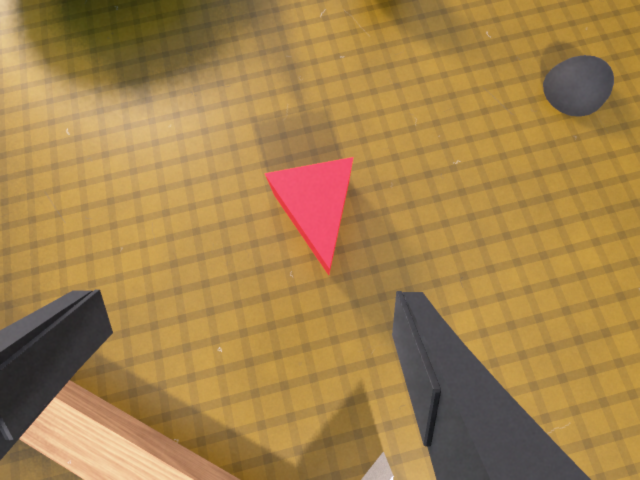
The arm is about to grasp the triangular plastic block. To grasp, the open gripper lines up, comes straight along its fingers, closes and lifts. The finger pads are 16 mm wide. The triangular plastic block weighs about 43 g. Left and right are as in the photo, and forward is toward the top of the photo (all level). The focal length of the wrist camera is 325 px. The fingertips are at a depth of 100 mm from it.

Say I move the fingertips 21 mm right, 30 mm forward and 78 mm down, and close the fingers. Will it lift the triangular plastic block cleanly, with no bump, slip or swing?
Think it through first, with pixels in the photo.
Open fingertips: [243, 257] and [400, 257]
Their height above the table: 18 mm
Way in: clear.
The fingers overlap it by 18 mm from their tips.
Width at the pads: 12 mm
Once gripped, the pads press on it about 25° from head-on.
Weight: about 43 g
Center of mass: [316, 208]
The pads can hold that.
Answer: Yes.

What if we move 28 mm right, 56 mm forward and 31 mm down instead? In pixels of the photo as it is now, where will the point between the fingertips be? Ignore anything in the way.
[336, 179]

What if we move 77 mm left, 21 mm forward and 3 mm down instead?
[23, 249]
